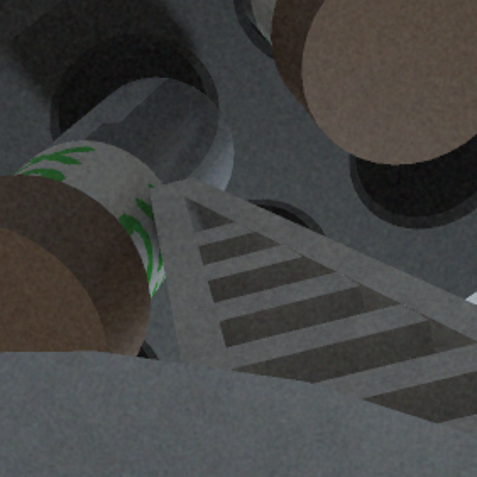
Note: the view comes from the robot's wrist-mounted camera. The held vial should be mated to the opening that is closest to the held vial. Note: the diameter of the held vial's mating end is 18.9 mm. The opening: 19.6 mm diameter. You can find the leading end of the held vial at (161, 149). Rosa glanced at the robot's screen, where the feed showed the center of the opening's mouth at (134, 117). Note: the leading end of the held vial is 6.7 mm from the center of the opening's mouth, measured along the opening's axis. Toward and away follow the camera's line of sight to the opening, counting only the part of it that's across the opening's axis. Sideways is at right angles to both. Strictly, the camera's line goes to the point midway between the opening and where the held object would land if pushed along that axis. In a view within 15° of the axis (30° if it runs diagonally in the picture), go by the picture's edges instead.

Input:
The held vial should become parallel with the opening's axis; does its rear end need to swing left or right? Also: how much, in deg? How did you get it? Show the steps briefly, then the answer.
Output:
Tip at (161, 149)
50 mm back along its center line: (35, 288)
If it were straight, that would be at (243, 326)
The difference has a component of 173.6 px left
At about 10.76 px/mm, that's 173.6 / 10.76 = 16.1 mm
Its rear end leans asin(16.1 / 50) = 19° that way, so its tip points right
So: Right, 19 degrees
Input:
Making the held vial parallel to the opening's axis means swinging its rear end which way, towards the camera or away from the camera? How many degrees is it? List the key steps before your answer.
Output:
Tip at (161, 149)
50 mm back along its center line: (35, 288)
If it were straight, that would be at (243, 326)
The difference has a component of 101.0 px towards the camera
At about 9.62 px/mm, that's 101.0 / 9.62 = 10.5 mm
Its rear end leans asin(10.5 / 50) = 12° that way, so its tip points away from the camera
So: Away, 12 degrees
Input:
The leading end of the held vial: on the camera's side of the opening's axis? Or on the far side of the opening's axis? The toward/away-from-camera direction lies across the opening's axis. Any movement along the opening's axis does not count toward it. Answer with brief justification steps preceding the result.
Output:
Tip at (161, 149), opening at (134, 117)
Gap along the axis ≈ 6.7 mm
Pushed straight in, it lands at (153, 133)
Its miss has a component of 22.0 px away from the camera
Scale that way ≈ 7.27 px/mm
Offset = 22.0 / 7.27 = 3.0 mm
So: Far side
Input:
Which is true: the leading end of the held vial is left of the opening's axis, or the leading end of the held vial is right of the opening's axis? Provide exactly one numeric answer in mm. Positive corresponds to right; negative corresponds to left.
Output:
1.4
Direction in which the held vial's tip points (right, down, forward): [0.31, -0.36, 0.88]
